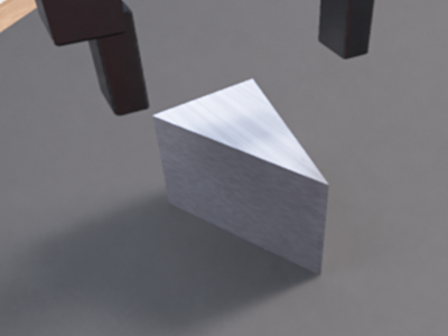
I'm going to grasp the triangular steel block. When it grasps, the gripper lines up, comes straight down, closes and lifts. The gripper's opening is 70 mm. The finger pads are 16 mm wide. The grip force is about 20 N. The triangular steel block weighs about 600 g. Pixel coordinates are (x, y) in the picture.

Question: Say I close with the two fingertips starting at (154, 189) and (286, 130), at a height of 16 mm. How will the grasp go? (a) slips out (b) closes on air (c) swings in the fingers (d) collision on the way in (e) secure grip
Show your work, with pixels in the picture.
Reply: Way in: clear.
The fingers overlap it by 28 mm from their tips.
Width at the pads: 47 mm
Once gripped, the pads press on it head-on.
Weight: about 600 g
Center of mass: (242, 168), 21 mm horizontally from the middle of where it's gripped
The pads can hold that.
Answer: e
